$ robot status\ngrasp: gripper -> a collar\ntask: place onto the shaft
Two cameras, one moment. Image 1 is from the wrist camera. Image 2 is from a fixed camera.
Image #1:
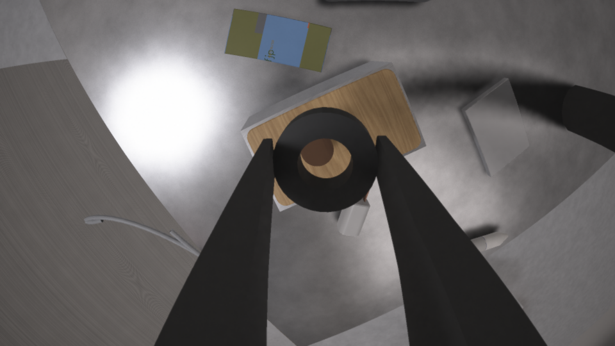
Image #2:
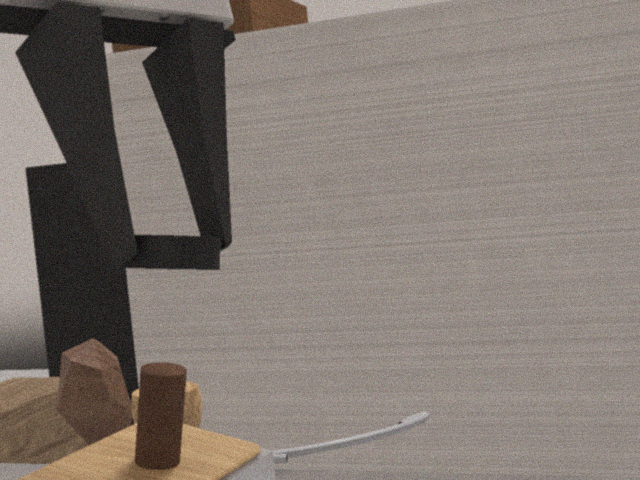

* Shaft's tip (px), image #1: (317, 150)
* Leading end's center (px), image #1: (325, 154)
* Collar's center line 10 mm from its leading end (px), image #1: (325, 161)
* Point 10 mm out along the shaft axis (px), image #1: (317, 152)
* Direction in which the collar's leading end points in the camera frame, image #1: [0.08, -0.37, 0.93]
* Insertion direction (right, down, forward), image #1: [0.02, -0.20, 0.98]
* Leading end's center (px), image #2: (168, 268)
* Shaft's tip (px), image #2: (163, 369)
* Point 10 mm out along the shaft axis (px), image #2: (165, 348)
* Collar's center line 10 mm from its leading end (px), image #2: (169, 246)
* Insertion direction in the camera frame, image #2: [-0.09, 0.98, 0.15]
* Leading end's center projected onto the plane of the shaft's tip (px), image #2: (161, 372)
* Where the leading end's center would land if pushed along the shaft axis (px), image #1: (322, 144)

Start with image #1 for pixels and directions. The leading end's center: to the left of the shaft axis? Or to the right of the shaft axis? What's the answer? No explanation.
Right

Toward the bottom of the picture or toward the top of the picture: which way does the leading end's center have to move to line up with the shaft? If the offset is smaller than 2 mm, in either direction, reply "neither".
Down

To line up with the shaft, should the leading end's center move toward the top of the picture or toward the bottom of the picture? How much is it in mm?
3.6 mm down

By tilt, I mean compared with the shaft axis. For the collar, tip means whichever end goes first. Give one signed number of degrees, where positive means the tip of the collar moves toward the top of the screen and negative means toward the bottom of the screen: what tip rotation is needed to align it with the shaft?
-10

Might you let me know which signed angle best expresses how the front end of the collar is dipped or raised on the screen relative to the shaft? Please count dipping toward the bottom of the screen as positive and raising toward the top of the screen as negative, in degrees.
-10°

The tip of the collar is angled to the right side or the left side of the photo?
It is angled to the right side.

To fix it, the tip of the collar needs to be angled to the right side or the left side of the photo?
It needs to be angled to the left side.

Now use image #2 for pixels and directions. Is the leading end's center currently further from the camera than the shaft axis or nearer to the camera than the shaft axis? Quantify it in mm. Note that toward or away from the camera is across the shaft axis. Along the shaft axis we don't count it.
5.0 mm nearer
